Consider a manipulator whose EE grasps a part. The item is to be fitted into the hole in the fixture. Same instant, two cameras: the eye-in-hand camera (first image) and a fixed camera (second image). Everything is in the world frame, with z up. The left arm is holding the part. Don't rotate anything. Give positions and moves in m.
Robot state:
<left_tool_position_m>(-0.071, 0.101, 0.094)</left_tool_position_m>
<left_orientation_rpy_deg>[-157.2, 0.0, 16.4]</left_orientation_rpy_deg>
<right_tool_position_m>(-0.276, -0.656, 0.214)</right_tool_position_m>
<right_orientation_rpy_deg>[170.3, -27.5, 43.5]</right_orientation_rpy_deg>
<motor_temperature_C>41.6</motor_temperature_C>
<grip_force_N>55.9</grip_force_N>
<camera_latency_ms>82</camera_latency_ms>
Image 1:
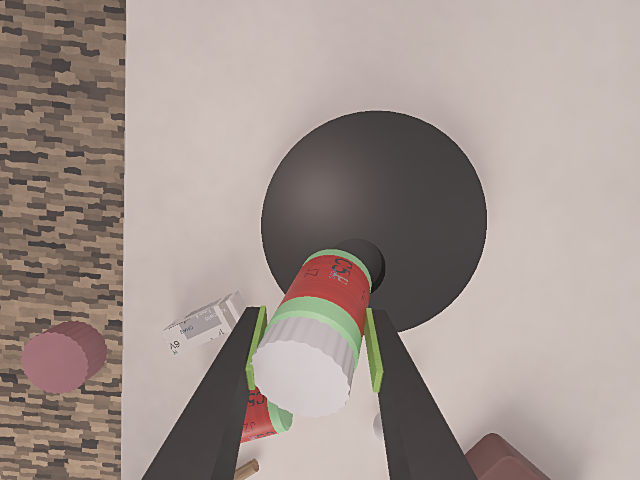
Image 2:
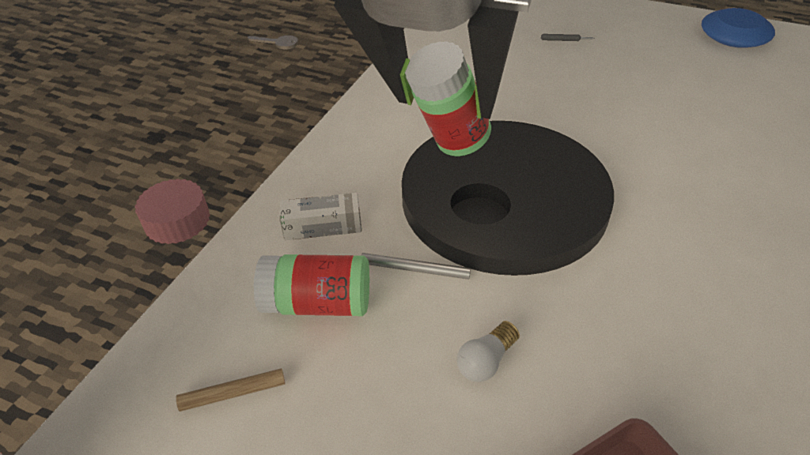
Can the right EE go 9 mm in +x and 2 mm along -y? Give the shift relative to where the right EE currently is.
(0.009, -0.002, 0.000)
